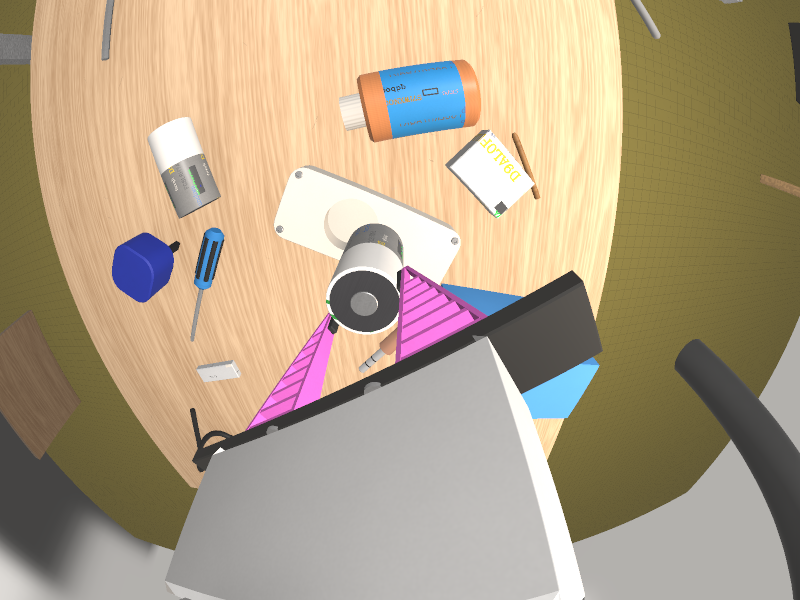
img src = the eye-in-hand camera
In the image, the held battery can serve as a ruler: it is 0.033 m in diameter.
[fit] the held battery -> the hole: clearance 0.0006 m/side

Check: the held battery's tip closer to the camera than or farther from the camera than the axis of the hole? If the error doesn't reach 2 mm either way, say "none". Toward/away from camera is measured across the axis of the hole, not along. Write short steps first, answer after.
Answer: Leading end at (375, 250), hole at (350, 225)
Gap along the axis ≈ 16.7 mm
Pushed straight in, it lands at (375, 241)
Its miss has a component of 11.5 px farther from the camera
Scale that way ≈ 1.53 px/mm
Offset = 11.5 / 1.53 = 7.5 mm
=> farther
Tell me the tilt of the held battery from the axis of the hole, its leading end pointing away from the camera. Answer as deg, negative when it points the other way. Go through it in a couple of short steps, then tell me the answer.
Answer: If it were straight, the held battery would be seen about 19° from end-on
It's seen about 22° from end-on
Its tail end leans 22 - 19 = 3° farther from the camera, so its leading end points closer to the camera
=> -3
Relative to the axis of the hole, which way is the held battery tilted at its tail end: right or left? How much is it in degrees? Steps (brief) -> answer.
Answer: Leading end at (375, 250)
50 mm back along its center line: (366, 290)
If it were straight, that would be at (373, 286)
The difference has a component of 5.7 px left
At about 2.24 px/mm, that's 5.7 / 2.24 = 2.5 mm
Its tail end leans asin(2.5 / 50) = 3° that way, so its leading end points right
=> left, 3°
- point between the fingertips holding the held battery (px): (368, 293)
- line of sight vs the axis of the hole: 16°
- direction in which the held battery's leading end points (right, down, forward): [0.01, -0.50, 0.87]
